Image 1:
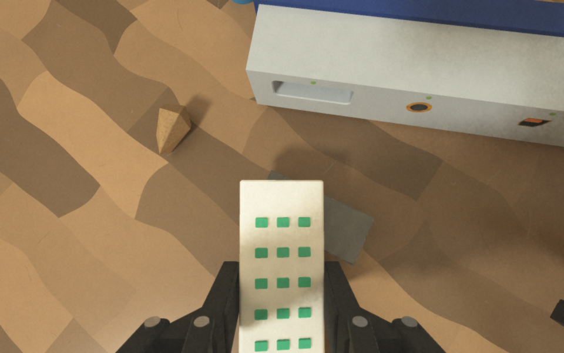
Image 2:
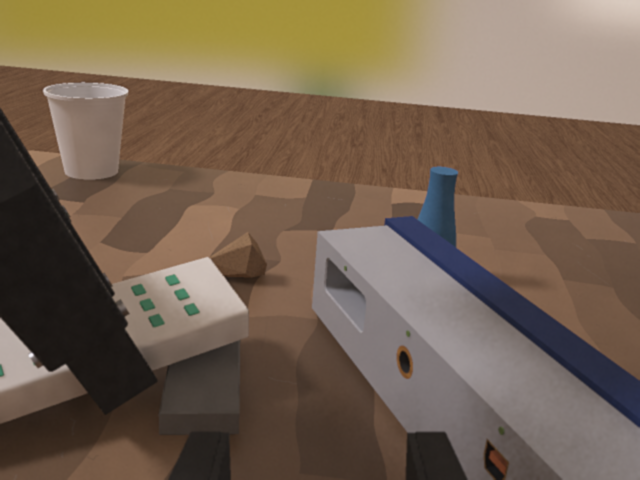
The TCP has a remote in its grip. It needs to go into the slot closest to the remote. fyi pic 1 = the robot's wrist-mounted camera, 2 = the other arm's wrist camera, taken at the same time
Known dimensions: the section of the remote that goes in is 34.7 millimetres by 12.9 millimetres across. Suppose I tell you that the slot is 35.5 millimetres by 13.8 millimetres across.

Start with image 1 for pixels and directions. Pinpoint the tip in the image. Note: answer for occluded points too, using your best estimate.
(281,180)
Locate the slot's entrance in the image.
(312,93)
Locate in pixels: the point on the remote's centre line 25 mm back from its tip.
(281,239)
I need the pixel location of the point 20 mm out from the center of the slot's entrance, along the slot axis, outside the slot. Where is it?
(305,135)
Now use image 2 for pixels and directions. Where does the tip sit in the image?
(228,295)
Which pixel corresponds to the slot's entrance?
(343,293)
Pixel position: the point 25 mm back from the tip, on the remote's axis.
(160,316)
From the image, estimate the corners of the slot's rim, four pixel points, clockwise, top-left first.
(326,256), (366,298), (362,333), (324,288)
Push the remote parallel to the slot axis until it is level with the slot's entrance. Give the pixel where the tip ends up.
(336,282)
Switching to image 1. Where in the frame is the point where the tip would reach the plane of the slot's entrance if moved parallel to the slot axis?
(296,90)
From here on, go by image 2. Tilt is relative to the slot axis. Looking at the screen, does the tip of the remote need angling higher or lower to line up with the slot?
Lower
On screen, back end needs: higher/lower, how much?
Higher, 10°
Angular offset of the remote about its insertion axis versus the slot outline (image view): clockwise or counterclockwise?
clockwise
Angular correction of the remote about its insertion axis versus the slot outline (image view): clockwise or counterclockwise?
counterclockwise
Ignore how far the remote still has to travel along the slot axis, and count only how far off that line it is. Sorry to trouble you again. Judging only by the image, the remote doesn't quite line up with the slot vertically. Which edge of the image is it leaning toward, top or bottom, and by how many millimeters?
Top, 4.3 mm
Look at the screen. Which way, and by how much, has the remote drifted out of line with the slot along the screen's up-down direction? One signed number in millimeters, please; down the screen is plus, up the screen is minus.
-4.3 mm
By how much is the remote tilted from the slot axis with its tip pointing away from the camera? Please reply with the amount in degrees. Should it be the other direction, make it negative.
+5
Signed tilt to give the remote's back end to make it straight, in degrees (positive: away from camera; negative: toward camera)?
+5°
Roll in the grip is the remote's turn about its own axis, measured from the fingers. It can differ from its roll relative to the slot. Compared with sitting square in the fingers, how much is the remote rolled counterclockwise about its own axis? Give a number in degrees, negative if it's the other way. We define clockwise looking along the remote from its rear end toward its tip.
-7
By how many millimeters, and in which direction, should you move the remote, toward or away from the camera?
5.6 mm toward the camera
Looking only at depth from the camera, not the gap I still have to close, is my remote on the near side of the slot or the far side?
It's on the far side.
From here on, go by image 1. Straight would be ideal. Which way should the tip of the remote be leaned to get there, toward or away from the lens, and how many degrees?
Away from the lens, 6°
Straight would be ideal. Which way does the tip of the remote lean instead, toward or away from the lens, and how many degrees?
Toward the lens, 6°
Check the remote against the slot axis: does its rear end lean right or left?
Right
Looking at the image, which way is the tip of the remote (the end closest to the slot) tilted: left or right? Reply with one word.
left
